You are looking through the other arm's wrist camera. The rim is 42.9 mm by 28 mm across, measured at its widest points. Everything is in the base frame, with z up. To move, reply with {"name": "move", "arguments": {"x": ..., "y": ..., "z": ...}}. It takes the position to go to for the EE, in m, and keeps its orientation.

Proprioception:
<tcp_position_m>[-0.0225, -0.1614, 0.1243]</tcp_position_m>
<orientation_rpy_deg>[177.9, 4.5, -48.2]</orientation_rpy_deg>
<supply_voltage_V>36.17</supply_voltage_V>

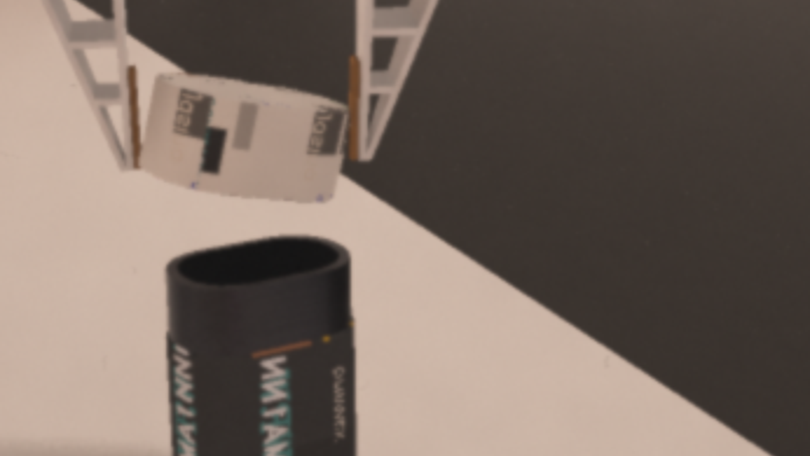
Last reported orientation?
[177.9, 4.5, -48.2]
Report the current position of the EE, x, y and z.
[-0.0225, -0.1614, 0.1243]
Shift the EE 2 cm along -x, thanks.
{"name": "move", "arguments": {"x": -0.0425, "y": -0.1614, "z": 0.1243}}
